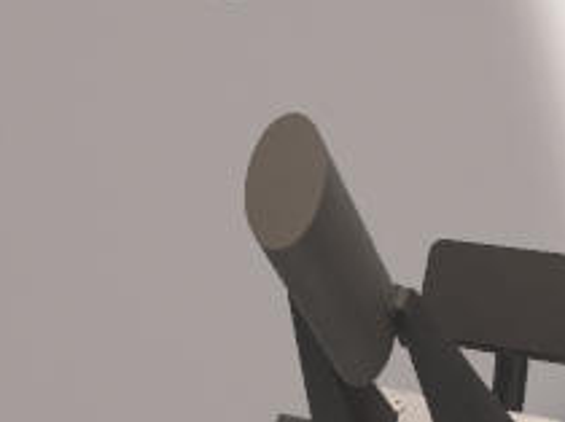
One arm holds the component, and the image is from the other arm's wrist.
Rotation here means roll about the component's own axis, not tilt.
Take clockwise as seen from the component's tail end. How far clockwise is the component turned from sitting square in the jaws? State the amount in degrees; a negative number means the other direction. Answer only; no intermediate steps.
19
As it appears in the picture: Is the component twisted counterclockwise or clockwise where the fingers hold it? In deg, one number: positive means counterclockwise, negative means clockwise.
19
